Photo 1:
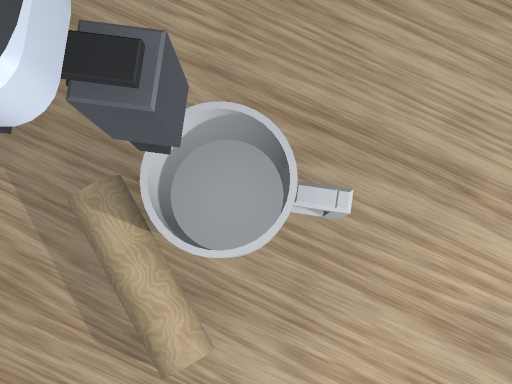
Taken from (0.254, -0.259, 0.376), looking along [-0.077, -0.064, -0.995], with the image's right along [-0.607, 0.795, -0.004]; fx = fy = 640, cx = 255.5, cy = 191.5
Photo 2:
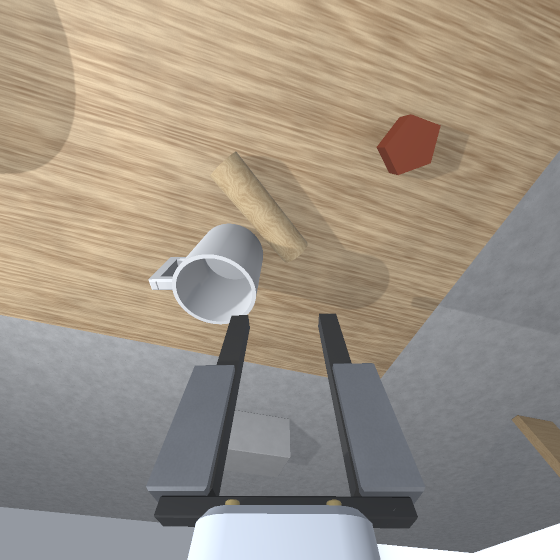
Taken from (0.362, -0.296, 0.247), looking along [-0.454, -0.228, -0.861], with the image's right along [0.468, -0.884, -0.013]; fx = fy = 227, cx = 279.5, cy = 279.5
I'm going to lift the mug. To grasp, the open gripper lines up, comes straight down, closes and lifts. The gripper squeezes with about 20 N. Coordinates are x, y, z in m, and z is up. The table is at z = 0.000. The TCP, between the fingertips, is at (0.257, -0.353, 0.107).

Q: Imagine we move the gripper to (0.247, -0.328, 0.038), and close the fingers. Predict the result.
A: It's held firmly, and lifts cleanly.

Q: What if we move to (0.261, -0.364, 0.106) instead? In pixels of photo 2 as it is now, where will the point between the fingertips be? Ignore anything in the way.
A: (298, 320)

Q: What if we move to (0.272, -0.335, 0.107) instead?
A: (272, 297)
